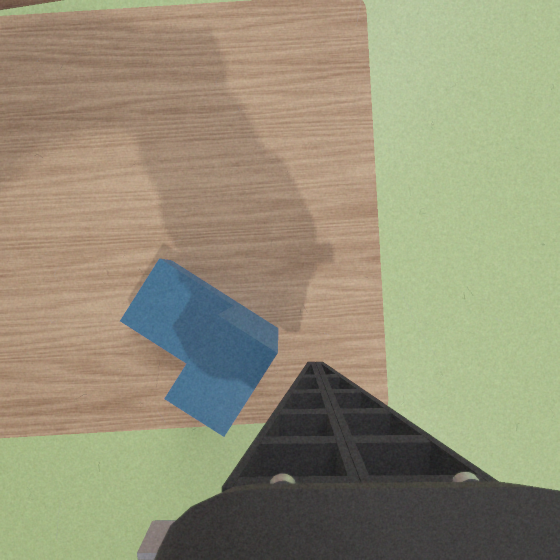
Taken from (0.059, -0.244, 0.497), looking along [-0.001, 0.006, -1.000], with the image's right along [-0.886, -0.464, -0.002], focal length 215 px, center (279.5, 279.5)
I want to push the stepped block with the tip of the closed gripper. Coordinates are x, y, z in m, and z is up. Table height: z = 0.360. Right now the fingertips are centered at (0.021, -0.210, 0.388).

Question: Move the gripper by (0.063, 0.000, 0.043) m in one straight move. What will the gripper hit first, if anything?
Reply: The stepped block
